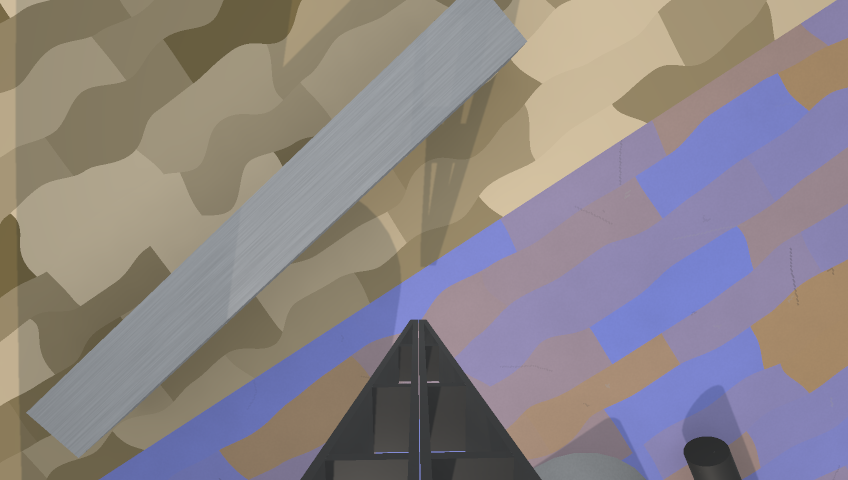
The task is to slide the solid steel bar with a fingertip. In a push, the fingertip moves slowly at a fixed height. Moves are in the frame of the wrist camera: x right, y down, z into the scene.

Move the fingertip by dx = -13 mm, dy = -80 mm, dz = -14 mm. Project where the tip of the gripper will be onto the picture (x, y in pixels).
(377, 88)

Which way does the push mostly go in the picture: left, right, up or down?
up

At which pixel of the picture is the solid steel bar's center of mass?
(277, 230)

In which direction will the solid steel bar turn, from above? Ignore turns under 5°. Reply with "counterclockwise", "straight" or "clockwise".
counterclockwise

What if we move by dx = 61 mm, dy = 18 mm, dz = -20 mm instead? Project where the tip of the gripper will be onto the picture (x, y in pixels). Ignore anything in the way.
(614, 398)

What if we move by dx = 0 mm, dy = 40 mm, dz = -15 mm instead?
(417, 463)
